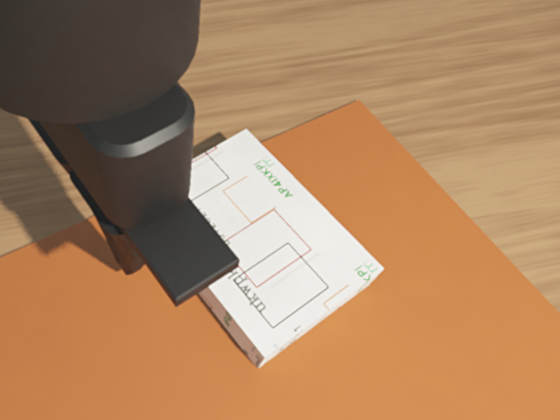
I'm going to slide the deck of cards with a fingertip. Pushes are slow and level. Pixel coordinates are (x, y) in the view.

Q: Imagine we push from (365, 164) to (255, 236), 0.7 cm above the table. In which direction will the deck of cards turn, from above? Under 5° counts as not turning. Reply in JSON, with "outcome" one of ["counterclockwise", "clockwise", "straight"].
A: {"outcome": "straight"}
